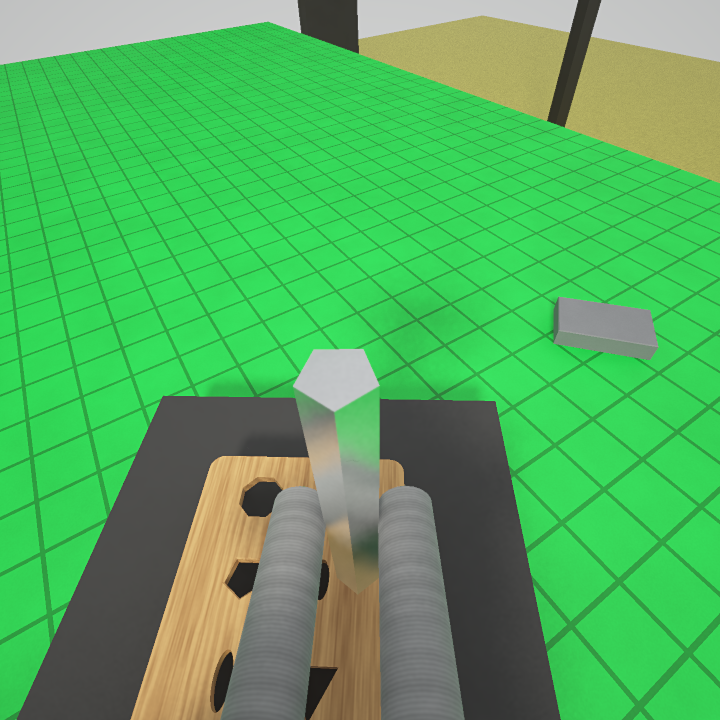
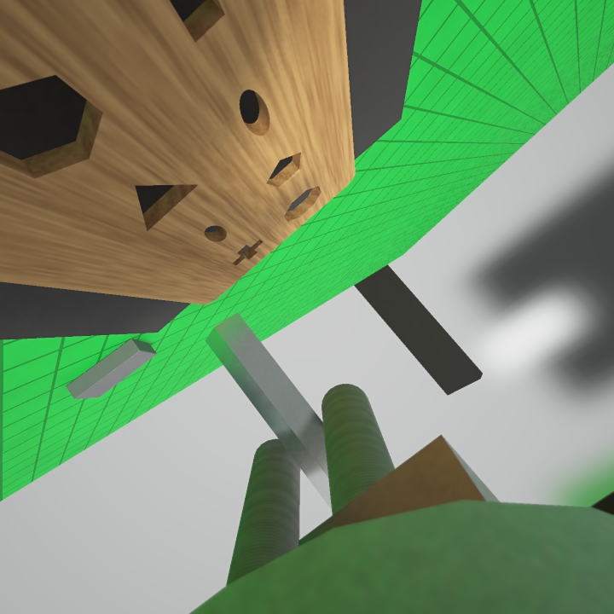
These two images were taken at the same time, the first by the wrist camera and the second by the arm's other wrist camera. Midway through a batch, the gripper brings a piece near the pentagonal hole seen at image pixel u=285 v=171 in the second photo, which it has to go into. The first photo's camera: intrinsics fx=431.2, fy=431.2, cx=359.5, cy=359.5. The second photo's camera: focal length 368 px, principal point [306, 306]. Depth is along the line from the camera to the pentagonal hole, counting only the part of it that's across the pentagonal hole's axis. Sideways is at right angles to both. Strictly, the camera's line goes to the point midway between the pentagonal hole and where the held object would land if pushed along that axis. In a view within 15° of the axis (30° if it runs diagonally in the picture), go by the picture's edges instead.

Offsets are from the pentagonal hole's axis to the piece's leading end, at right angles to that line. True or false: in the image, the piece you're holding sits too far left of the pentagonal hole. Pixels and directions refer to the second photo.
True

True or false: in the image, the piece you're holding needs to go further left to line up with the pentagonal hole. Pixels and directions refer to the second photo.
False

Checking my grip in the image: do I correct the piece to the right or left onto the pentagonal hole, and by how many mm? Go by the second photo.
Right, 37.2 mm
